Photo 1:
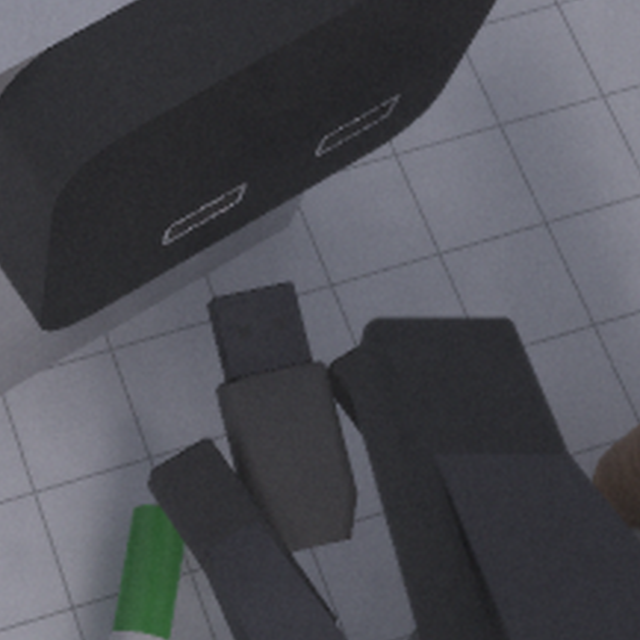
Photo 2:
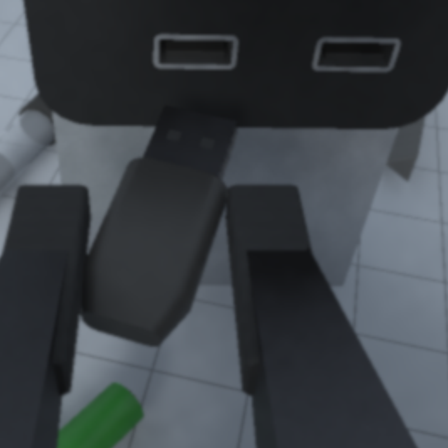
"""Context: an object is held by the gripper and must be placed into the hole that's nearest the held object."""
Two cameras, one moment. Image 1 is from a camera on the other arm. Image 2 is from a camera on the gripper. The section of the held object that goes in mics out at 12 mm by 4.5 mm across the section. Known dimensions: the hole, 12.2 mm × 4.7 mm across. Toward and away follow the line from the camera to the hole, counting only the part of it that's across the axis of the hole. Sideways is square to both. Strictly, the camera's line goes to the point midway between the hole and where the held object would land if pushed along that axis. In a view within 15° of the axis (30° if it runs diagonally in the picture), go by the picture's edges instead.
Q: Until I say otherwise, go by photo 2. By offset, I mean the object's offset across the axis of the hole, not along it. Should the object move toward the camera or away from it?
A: toward
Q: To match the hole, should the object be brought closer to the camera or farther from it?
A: Closer
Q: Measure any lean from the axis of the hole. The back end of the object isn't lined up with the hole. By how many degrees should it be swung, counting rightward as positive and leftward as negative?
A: +20°
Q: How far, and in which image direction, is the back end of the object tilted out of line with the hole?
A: 20° to the left
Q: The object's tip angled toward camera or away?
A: toward
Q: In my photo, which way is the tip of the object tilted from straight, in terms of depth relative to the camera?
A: Toward the camera
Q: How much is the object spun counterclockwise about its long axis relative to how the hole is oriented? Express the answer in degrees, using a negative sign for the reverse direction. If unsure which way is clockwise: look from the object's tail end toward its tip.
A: 1
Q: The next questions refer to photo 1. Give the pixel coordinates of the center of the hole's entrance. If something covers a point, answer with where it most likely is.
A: [203, 214]
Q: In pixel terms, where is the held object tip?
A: [249, 292]
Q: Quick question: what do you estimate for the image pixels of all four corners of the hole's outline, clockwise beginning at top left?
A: [170, 227], [242, 186], [236, 201], [166, 242]
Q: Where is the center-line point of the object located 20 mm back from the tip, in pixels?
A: [282, 427]
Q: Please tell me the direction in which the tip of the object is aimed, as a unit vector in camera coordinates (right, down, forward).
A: [-0.22, -0.97, 0.09]
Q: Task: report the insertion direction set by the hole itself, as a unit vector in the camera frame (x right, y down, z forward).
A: [-0.52, -0.81, 0.26]
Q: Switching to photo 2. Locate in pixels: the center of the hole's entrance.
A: [195, 52]
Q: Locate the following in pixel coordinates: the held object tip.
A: [200, 121]
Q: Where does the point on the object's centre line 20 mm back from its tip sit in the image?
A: [161, 223]
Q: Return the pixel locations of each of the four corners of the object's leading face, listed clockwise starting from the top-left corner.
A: [164, 103], [238, 120], [236, 139], [165, 123]
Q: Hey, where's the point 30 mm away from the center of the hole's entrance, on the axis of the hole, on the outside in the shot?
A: [204, 174]
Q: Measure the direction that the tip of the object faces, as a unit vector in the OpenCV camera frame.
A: [0.31, -0.81, 0.49]
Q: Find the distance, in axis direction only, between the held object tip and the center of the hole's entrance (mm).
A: 11.9
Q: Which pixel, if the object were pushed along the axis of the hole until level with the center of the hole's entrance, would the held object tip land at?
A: [197, 78]
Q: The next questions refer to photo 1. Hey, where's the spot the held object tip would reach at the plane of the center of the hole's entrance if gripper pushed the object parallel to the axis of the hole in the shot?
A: [202, 227]
